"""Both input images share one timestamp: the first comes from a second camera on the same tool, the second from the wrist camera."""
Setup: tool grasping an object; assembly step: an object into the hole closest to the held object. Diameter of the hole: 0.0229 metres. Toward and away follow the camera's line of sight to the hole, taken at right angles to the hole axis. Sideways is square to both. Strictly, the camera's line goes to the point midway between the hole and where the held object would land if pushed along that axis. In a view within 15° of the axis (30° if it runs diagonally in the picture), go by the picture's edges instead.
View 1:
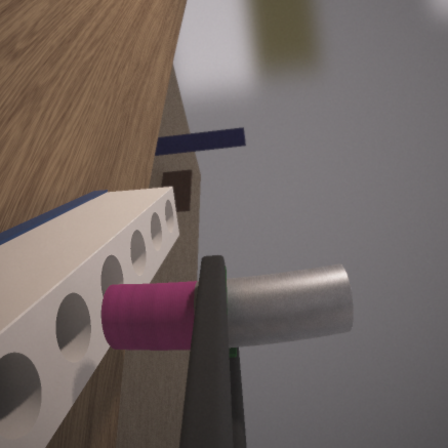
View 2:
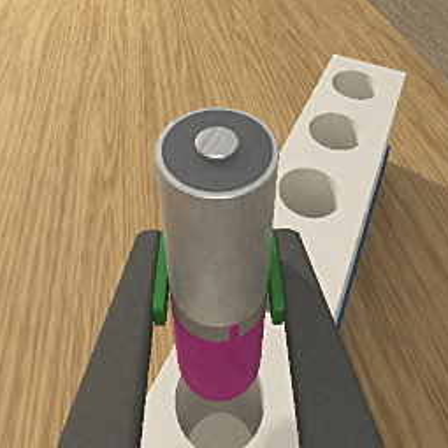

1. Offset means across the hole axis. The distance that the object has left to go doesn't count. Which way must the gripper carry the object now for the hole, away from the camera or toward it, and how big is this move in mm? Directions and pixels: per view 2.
Toward the camera, 5.0 mm.
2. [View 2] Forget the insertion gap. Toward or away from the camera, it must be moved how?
Toward the camera
